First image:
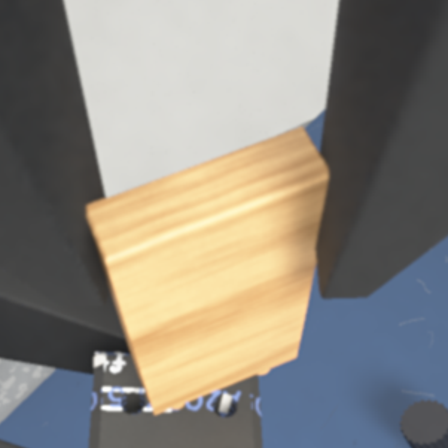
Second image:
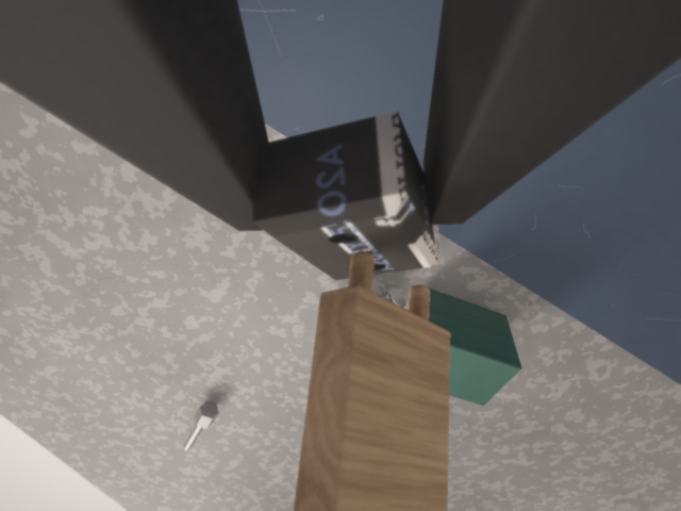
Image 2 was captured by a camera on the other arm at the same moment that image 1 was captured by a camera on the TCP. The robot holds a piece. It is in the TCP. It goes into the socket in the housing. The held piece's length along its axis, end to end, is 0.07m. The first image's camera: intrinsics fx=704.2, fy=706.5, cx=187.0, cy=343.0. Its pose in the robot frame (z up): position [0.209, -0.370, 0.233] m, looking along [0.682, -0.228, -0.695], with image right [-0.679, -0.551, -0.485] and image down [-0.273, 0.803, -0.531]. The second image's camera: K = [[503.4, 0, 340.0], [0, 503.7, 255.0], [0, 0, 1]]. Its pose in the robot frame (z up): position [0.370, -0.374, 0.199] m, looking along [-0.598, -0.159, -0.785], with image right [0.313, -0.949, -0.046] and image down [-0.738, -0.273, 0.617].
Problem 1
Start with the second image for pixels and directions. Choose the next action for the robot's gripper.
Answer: Tilt the piece's rear end 8.3° to the right and 6.1° further from the camera, pivoting on its tip. Roll it 21.9° clockwise, as seen from its rear end. Shift the piece 6 mm to the left and 7 mm nearer to the camera. Then guide it straight in.
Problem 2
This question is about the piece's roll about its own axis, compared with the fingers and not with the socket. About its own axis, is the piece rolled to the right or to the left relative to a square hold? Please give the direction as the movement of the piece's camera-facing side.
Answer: Left
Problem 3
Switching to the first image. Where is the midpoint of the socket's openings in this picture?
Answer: x=179, y=404
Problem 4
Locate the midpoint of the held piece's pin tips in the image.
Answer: x=218, y=383
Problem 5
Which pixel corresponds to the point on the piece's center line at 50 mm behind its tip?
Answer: x=212, y=267
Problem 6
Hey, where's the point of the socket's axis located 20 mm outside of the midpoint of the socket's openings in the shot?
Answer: x=186, y=359
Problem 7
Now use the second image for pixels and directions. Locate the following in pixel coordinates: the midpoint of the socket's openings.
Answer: x=360, y=254
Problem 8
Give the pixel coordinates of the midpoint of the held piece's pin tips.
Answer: x=393, y=272
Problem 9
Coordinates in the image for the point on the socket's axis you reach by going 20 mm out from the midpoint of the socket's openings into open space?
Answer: x=367, y=356
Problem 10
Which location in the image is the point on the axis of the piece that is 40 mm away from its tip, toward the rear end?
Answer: x=379, y=479
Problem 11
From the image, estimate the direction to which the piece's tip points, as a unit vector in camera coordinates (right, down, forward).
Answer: [0.10, -0.91, 0.40]
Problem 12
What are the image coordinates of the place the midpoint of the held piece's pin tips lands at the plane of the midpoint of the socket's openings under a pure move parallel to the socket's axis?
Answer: x=392, y=262
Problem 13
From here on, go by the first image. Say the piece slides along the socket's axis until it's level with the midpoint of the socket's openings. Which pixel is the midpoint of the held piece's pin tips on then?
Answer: x=217, y=387
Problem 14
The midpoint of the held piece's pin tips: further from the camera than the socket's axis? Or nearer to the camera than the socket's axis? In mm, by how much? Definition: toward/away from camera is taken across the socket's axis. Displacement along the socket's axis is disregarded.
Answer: Further, 6 mm
